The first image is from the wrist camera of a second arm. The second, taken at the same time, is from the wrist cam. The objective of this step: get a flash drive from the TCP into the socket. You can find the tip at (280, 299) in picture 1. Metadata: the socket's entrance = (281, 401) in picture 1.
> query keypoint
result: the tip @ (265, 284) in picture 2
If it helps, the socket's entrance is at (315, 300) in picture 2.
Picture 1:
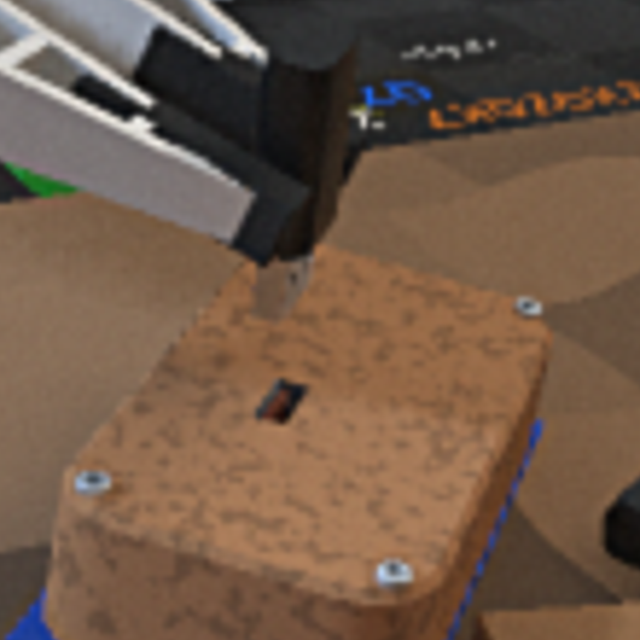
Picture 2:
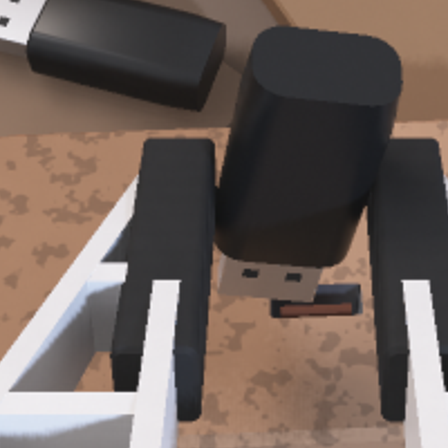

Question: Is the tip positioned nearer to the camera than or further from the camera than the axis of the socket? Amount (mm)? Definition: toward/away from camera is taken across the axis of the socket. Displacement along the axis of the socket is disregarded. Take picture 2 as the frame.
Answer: Nearer, 5 mm
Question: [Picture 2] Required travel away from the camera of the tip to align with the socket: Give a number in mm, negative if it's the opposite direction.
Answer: 5
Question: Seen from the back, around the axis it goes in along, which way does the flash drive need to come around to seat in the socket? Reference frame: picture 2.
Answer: Counterclockwise
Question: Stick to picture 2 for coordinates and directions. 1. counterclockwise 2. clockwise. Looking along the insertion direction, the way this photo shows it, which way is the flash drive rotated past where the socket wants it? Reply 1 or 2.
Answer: 2
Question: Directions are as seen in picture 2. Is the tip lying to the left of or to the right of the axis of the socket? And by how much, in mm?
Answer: Left, 7 mm
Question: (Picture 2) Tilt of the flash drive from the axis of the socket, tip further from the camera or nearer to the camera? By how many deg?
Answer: 0°
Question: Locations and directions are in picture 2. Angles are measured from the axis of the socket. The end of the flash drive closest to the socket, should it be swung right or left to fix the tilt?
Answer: It should be swung right.
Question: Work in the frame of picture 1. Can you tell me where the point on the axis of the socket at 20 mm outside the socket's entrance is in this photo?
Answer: (305, 274)
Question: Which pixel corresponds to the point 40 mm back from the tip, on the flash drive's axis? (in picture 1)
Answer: (311, 55)
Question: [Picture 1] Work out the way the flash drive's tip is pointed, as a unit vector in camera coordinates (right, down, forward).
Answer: [-0.13, 0.87, 0.48]
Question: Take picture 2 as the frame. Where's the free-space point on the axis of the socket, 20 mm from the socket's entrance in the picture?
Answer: (318, 216)
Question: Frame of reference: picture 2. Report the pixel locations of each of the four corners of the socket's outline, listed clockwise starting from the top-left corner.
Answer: (269, 286), (360, 282), (363, 314), (270, 318)
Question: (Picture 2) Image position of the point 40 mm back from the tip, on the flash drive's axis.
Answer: (323, 80)
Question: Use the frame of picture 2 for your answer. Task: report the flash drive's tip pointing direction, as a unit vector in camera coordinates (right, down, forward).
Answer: [-0.16, 0.65, 0.74]
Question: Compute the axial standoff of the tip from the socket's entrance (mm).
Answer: 12 mm
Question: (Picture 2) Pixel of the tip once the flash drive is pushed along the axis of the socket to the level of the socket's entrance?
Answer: (266, 331)
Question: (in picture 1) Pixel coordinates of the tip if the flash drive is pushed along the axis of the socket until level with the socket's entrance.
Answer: (267, 372)
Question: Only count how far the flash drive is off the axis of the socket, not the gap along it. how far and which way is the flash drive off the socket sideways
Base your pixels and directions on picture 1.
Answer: 3 mm left
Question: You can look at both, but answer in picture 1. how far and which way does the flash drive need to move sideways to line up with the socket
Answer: 3 mm right
